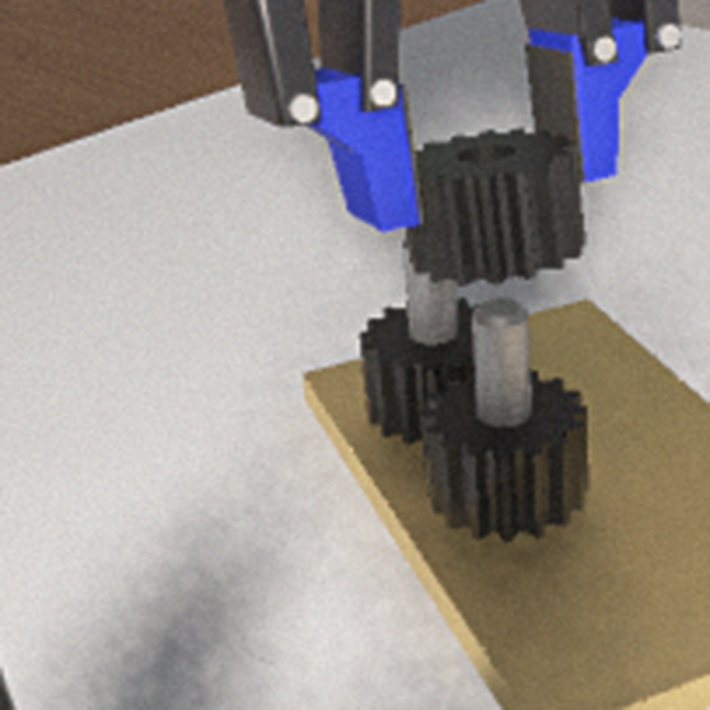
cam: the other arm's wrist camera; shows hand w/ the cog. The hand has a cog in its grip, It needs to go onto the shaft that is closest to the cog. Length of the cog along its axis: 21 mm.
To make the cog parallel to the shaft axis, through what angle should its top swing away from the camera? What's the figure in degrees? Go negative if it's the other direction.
-7
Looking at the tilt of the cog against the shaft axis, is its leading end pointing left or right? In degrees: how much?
right, 4°
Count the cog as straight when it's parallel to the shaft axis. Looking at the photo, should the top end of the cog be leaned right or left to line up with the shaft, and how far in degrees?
Right, 4°
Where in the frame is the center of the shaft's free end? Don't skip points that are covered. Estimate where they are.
[500, 307]
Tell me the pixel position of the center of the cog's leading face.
[498, 253]
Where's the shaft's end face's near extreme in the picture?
[500, 316]
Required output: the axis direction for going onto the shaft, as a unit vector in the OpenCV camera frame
[0.04, 0.90, 0.43]
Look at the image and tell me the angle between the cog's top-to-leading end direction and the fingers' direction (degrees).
2°
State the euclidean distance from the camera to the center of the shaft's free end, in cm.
27.3 cm
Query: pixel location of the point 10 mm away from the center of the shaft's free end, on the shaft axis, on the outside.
[498, 263]
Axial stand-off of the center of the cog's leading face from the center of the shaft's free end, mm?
12.4 mm
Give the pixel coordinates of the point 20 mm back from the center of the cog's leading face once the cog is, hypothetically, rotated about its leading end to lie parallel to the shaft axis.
[494, 160]
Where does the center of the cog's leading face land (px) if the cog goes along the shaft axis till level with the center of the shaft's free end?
[500, 307]
